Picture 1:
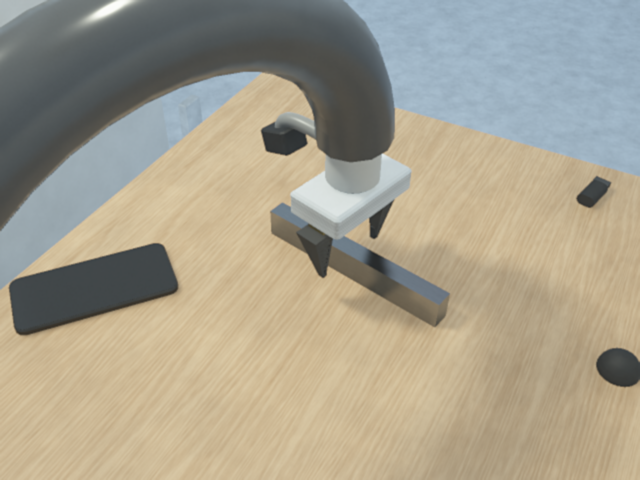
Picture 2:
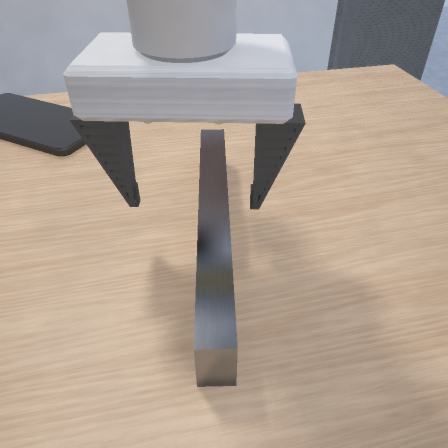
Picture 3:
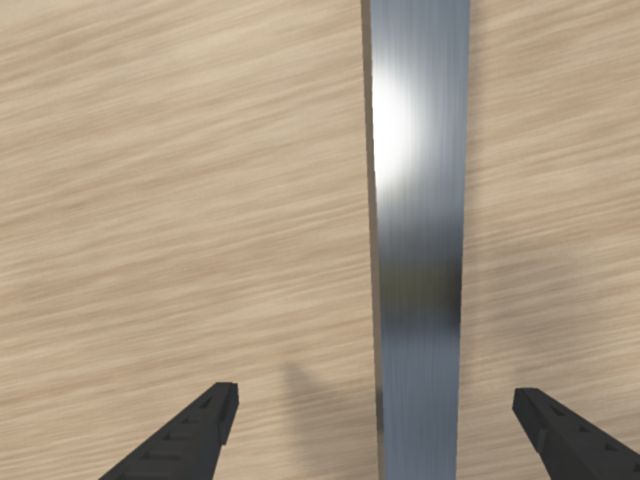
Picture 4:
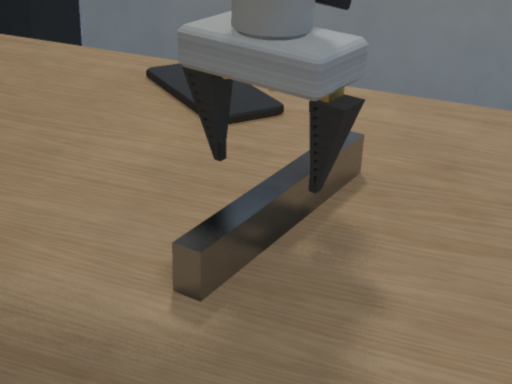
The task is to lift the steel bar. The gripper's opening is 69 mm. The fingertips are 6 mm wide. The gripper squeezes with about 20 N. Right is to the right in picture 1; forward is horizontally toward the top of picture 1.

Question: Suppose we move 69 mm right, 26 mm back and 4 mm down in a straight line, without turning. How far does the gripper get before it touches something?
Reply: All the way
